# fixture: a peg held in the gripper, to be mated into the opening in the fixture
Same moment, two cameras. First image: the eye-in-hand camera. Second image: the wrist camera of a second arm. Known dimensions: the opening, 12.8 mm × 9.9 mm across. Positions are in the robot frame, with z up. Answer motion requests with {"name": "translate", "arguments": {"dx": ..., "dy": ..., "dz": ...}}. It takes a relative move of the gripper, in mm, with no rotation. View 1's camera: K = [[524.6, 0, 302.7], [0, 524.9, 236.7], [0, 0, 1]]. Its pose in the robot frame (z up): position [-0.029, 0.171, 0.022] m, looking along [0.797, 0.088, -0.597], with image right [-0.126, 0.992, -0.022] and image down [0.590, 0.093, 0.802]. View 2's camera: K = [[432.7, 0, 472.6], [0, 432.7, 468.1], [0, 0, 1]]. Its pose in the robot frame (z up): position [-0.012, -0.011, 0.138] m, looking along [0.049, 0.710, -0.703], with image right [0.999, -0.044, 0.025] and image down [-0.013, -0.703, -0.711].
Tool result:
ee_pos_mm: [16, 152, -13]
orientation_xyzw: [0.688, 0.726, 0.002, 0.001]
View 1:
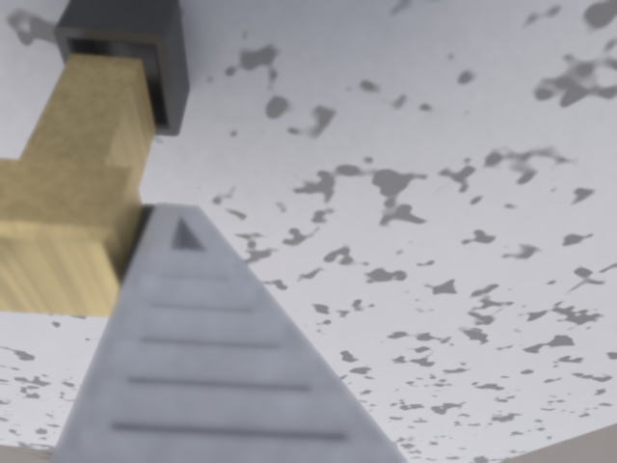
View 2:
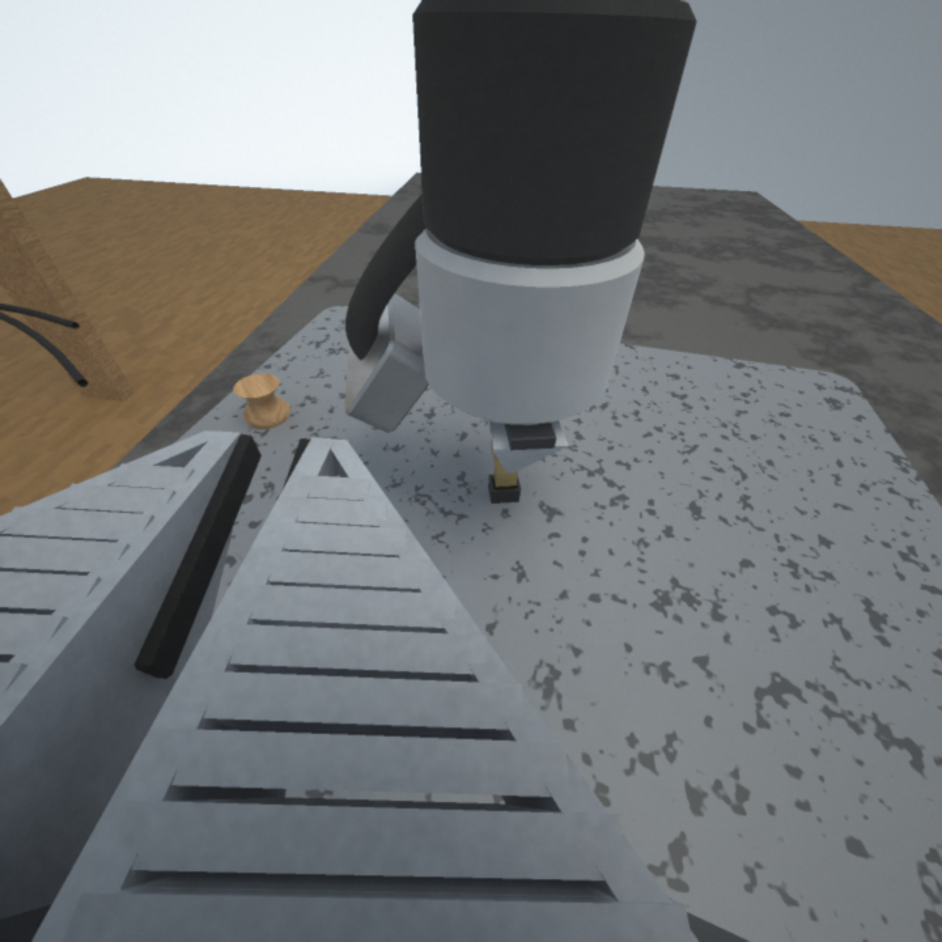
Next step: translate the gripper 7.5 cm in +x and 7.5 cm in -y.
{"name": "translate", "arguments": {"dx": 75, "dy": -75, "dz": 0}}
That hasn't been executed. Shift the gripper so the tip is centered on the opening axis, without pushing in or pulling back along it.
{"name": "translate", "arguments": {"dx": 0, "dy": 0, "dz": 0}}
